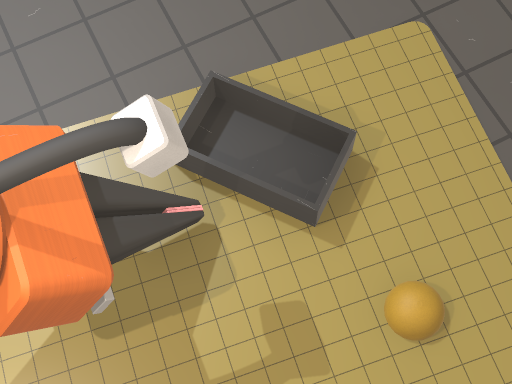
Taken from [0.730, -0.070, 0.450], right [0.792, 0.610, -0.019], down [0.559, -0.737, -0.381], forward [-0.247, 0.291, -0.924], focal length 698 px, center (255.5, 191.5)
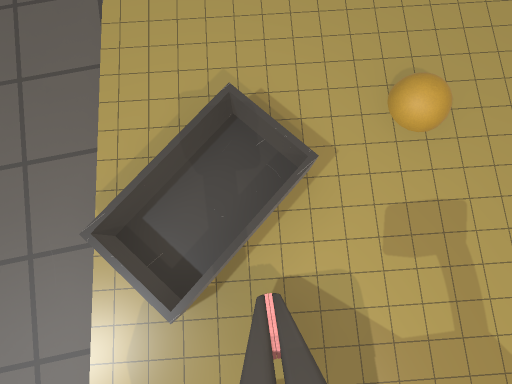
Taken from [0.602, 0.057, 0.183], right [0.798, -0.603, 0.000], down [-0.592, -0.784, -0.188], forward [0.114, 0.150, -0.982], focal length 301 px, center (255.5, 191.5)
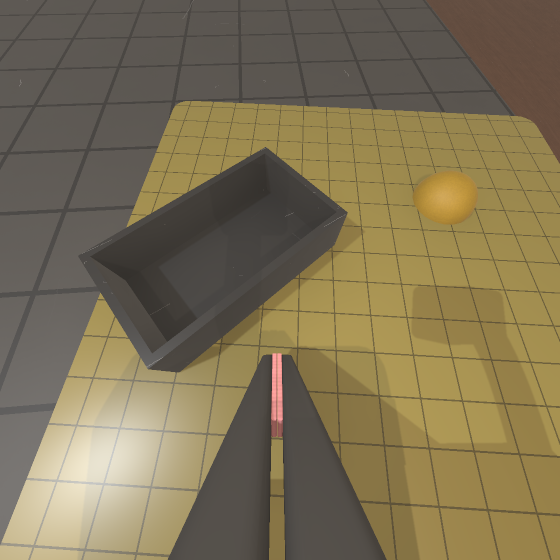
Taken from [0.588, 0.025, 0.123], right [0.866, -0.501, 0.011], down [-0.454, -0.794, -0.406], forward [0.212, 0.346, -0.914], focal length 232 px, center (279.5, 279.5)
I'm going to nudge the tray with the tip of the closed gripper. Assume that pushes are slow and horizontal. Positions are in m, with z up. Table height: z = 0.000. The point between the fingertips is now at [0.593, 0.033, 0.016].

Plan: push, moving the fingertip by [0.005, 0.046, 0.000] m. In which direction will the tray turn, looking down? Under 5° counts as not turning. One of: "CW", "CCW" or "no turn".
no turn

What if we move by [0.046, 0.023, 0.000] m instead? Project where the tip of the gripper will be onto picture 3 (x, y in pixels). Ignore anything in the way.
[332, 273]
